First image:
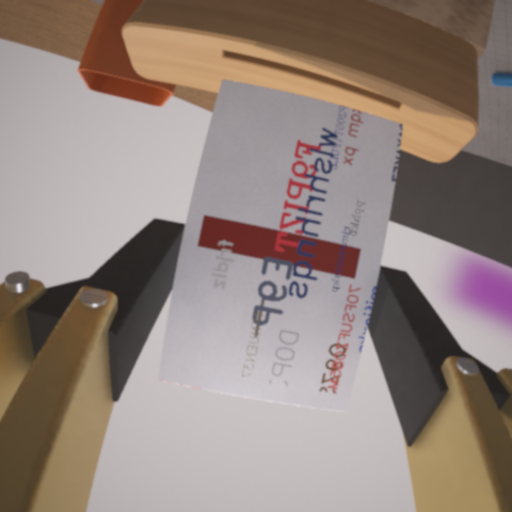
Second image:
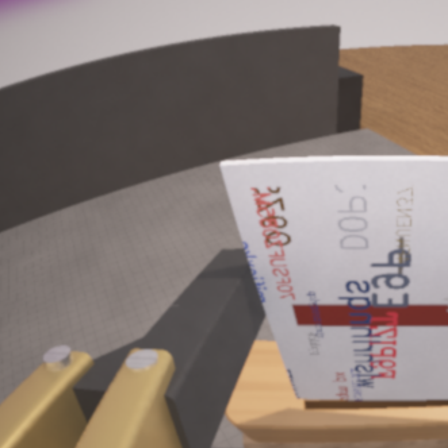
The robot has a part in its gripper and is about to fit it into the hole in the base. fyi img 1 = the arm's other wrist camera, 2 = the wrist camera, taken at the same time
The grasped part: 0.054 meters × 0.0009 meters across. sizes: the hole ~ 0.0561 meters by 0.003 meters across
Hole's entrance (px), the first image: (312, 76)
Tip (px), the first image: (315, 98)
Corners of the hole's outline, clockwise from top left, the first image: (222, 50), (402, 104), (399, 109), (223, 57)
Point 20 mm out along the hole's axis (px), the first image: (294, 126)
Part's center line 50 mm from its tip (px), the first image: (280, 270)
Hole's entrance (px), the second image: (392, 403)
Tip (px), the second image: (385, 398)
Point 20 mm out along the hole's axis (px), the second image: (401, 389)
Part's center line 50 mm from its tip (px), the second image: (385, 297)
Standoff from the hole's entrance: 8.6 mm
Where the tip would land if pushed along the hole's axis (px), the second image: (382, 404)
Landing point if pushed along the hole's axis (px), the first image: (322, 78)
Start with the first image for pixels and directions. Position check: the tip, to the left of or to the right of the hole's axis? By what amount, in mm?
Right, 3.1 mm
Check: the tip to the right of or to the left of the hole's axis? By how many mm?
Right, 3.1 mm
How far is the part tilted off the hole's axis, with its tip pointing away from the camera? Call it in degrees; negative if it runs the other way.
-13
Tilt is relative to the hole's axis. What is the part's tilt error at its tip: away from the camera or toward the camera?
The tip is off by 13° toward the camera.
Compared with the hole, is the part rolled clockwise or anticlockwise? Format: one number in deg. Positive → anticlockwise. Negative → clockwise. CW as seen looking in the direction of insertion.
-4
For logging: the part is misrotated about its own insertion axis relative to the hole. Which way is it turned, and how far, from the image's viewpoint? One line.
clockwise 4 degrees
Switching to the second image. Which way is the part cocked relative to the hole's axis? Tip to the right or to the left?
Right
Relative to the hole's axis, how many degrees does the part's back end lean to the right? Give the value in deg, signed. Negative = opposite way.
-6
